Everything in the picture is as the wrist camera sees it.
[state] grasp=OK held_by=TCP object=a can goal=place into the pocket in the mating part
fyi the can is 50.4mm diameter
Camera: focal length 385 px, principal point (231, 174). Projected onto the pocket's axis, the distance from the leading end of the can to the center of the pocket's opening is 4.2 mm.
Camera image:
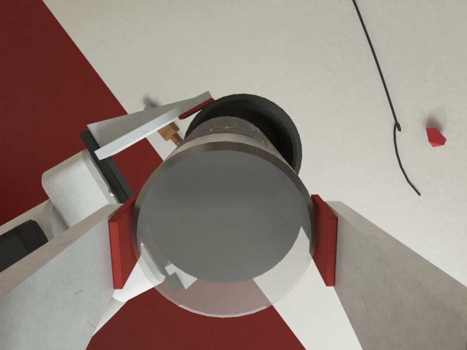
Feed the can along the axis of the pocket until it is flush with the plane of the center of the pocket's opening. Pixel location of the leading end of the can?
(226, 161)

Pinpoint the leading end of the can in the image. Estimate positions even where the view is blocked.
(226, 162)

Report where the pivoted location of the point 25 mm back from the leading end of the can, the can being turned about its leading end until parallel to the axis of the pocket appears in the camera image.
(229, 167)

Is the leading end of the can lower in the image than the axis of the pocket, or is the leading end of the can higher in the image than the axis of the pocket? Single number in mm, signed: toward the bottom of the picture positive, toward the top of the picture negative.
3.6

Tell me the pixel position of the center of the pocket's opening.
(242, 155)

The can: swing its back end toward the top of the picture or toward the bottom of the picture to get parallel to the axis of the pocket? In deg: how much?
up, 4.8 degrees

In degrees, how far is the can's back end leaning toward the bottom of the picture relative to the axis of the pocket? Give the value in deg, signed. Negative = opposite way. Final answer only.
4.8

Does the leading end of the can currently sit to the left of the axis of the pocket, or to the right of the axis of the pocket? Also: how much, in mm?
left, 8.9 mm

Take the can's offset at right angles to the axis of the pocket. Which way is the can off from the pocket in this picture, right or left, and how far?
Left, 8.9 mm

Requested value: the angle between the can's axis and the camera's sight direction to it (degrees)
10.2 degrees

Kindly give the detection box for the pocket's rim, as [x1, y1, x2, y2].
[190, 102, 293, 205]

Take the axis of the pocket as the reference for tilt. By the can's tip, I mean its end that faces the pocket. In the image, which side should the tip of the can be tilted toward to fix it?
Left

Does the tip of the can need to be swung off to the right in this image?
No.

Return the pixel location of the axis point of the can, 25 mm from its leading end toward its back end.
(226, 171)

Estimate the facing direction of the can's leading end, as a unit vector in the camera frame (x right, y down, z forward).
[-0.01, -0.21, 0.98]
